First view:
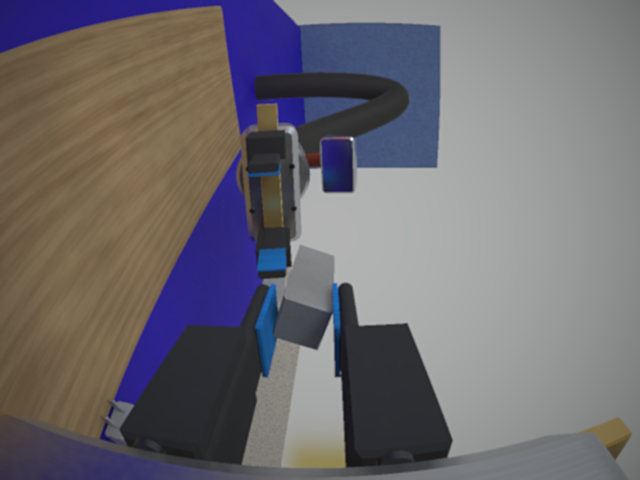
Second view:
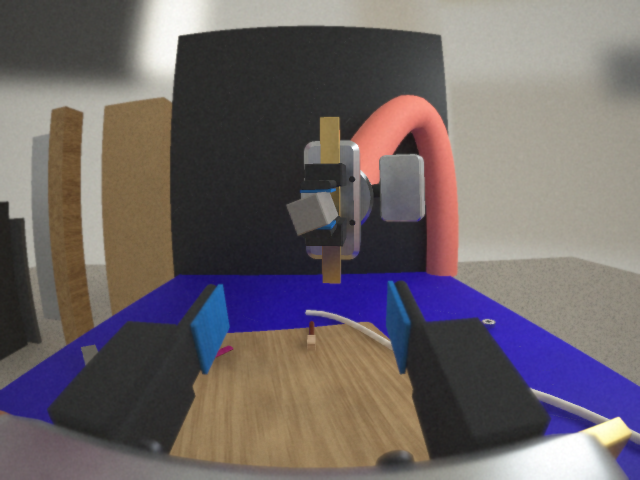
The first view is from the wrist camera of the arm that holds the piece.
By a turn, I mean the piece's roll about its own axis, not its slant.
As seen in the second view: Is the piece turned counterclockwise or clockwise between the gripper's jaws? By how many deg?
counterclockwise, 20 deg
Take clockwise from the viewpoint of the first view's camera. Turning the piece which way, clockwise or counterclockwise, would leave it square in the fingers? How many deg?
counterclockwise, 20 deg
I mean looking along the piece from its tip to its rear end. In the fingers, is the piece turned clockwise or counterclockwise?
counterclockwise
